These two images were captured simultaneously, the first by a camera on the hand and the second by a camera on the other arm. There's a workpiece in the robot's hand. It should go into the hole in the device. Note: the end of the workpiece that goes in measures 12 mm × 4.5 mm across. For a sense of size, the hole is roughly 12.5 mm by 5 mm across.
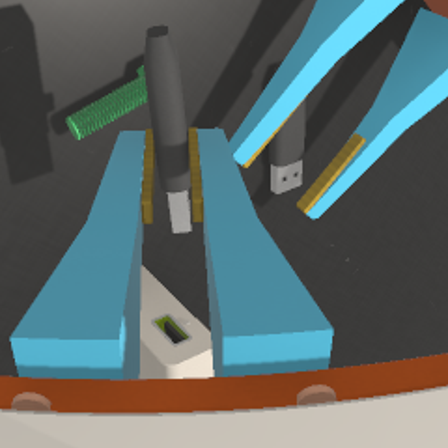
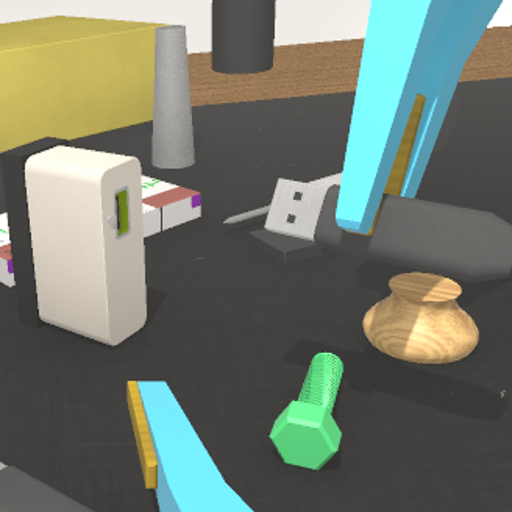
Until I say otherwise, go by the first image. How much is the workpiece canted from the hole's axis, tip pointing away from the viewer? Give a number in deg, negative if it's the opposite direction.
-1.1
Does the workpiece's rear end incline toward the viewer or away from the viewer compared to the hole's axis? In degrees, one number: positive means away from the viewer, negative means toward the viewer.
1.1
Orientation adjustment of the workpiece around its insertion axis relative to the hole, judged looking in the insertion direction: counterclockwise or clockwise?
counterclockwise
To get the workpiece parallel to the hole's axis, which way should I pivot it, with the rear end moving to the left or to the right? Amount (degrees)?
3.2° right
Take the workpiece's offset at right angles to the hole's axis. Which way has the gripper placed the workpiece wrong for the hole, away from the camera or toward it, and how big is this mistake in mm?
Toward the camera, 9.0 mm.
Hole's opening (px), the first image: [171, 329]
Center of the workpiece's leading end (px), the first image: [181, 220]
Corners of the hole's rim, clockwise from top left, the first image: [153, 321], [167, 315], [189, 337], [175, 344]
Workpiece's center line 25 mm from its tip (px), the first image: [170, 131]
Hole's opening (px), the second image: [122, 212]
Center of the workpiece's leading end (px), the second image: [274, 204]
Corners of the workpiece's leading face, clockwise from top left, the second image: [278, 177], [284, 182], [270, 231], [263, 227]
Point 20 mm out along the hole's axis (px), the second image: [183, 226]
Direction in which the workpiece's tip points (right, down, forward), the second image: [-0.78, -0.23, 0.58]
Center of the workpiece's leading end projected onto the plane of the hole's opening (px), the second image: [120, 177]
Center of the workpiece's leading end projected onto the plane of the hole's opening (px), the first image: [190, 348]
